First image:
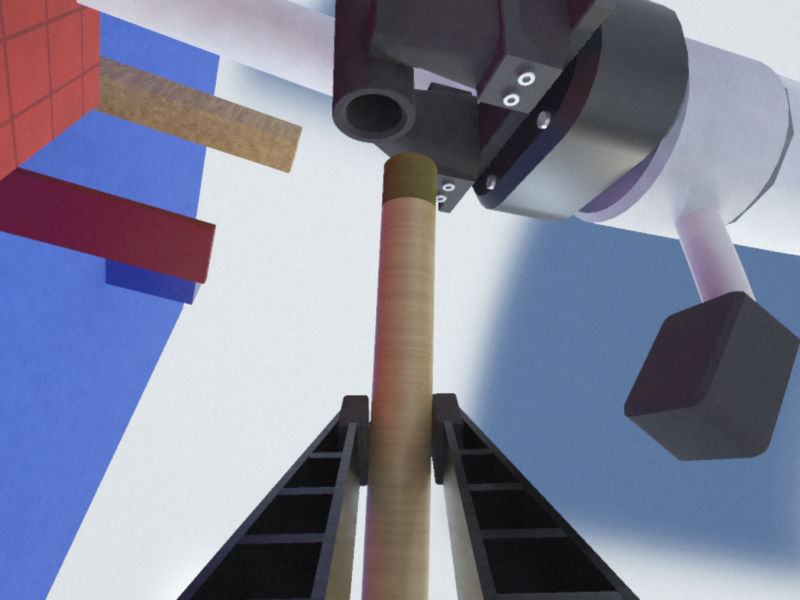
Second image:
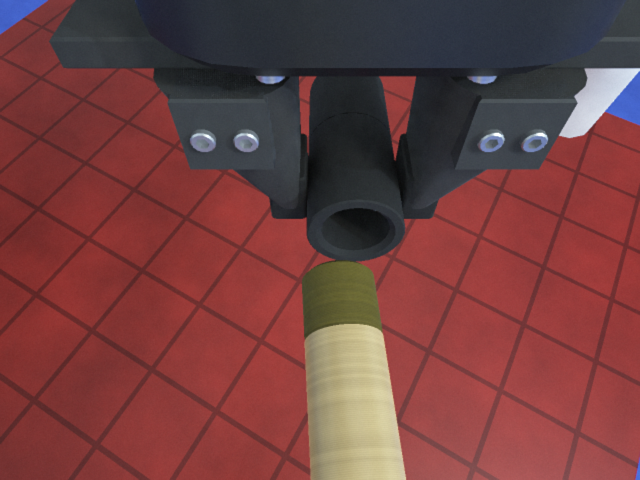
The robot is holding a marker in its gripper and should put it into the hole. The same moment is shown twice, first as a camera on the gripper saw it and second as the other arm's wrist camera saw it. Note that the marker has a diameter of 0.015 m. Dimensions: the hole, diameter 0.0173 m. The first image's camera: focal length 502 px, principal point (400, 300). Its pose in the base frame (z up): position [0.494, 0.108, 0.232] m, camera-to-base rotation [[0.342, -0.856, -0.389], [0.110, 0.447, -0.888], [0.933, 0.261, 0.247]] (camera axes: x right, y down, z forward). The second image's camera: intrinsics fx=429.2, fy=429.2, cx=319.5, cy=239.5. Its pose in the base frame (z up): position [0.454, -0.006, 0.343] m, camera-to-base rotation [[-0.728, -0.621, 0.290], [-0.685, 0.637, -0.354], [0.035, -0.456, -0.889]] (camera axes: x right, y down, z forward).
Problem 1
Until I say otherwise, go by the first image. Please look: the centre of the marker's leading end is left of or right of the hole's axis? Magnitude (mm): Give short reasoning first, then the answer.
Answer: Leading end at (410, 165), hole at (373, 118)
Gap along the axis ≈ 18.5 mm
Pushed straight in, it lands at (408, 111)
Its miss has a component of 34.8 px right
Scale that way ≈ 3.36 px/mm
Offset = 34.8 / 3.36 = 10.4 mm
So: 10.4 mm right

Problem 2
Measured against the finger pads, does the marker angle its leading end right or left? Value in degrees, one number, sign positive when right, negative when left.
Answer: 3

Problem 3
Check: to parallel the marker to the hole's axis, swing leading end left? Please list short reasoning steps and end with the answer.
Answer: Leading end at (410, 165)
50 mm back along its center line: (404, 338)
If it were straight, that would be at (415, 336)
The difference has a component of 11.3 px left
At about 3.97 px/mm, that's 11.3 / 3.97 = 2.8 mm
Its back end leans asin(2.8 / 50) = 3° that way, so its leading end points right
So: yes

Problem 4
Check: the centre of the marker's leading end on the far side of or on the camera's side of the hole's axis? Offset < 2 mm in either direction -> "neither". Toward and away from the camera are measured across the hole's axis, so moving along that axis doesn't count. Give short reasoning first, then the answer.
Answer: The first image: leading end at (410, 165), hole at (373, 118)
The second image: leading end at (337, 276), hole at (355, 234)
Let g be the gap along the axis, d the offset away from the first image's camera, and s the offset to the right in the first image
s ≈ 10.4 mm
In the first image it looks 12.5 mm out along the axis: 0.77 g + 0.64 d - 0.03 s = 12.5
In the second image it looks -4.4 mm across the axis (right is positive): 0.98 d - 0.18 s = -4.4
Solving: g = 18.8 mm, d = -2.6 mm
So: camera's side

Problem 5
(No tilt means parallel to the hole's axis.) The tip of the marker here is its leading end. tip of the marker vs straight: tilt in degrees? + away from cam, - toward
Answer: -3°

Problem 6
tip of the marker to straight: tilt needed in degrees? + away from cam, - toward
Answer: +3°
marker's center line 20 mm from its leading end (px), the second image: (347, 371)
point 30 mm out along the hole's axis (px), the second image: (362, 346)
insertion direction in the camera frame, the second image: [0.00, -0.79, 0.61]
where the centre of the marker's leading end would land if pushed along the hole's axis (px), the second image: (335, 210)

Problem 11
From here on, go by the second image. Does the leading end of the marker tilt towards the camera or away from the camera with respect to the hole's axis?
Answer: towards

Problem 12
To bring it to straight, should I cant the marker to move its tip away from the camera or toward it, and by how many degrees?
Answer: Tip away from the camera, 3°

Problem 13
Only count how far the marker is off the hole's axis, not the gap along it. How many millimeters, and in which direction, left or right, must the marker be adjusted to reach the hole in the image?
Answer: 4.6 mm, right

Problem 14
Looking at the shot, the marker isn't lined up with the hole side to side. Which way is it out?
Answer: Left
